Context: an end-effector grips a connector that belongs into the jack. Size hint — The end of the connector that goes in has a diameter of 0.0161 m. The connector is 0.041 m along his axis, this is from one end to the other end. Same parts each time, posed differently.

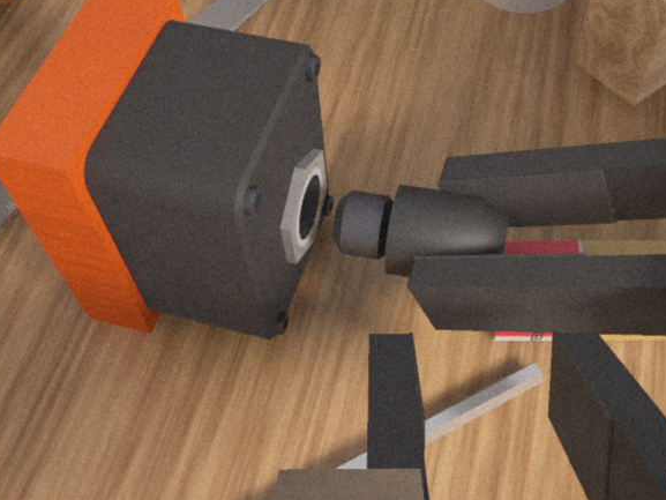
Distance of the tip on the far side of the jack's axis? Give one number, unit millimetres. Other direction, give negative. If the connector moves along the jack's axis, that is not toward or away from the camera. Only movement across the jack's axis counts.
-1.1
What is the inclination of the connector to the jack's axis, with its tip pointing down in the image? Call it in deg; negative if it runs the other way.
4
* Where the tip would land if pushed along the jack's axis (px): (307, 213)

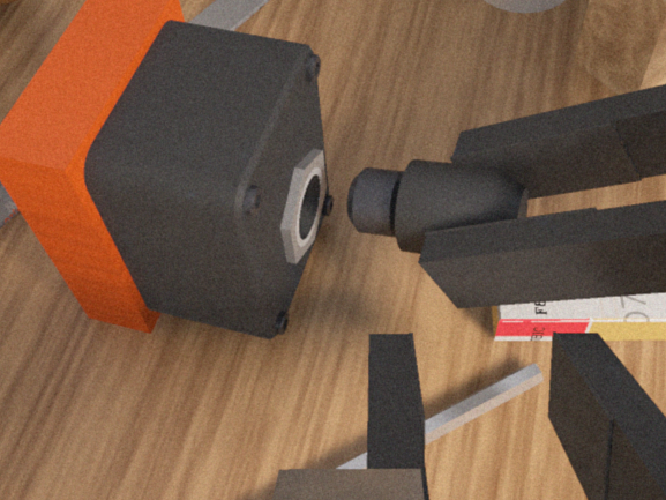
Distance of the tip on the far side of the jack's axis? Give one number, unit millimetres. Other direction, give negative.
-2.2
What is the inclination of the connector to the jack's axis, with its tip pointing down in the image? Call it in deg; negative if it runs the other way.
5
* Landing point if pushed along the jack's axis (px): (311, 189)

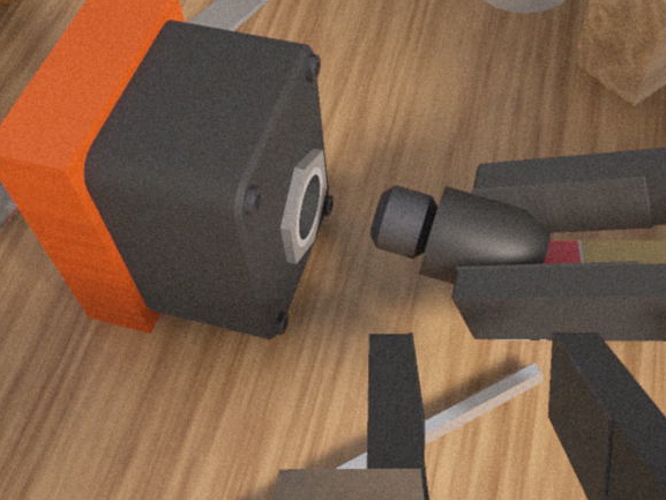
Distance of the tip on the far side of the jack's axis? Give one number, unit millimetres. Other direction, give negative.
-2.9
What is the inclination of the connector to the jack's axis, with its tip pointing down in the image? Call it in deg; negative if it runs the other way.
-4
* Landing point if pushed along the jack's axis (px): (308, 198)

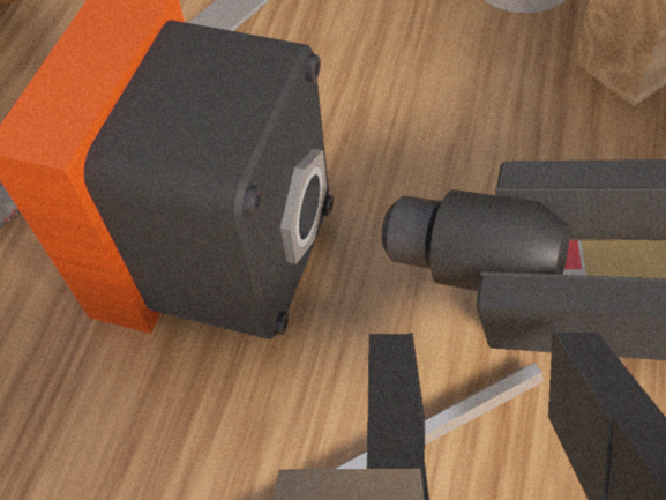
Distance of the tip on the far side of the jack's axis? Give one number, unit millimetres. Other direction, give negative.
-6.1
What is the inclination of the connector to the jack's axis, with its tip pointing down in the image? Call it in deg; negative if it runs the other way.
3
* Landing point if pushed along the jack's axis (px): (302, 208)

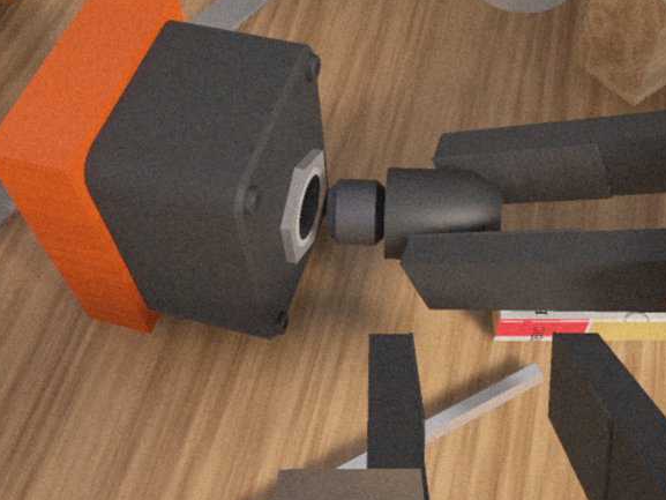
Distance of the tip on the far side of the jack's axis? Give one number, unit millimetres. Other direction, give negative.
-4.6
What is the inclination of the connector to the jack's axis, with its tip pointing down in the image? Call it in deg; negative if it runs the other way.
10
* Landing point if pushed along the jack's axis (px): (305, 206)

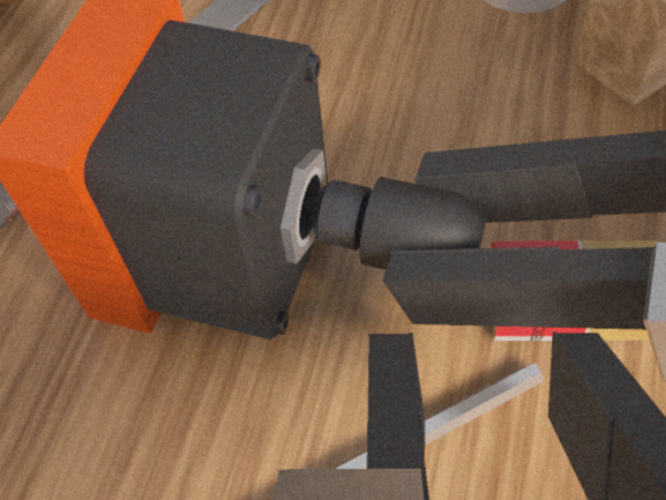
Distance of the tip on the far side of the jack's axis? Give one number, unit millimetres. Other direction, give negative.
0.0
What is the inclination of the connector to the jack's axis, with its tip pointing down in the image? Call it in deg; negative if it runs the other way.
0
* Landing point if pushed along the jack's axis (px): (309, 207)
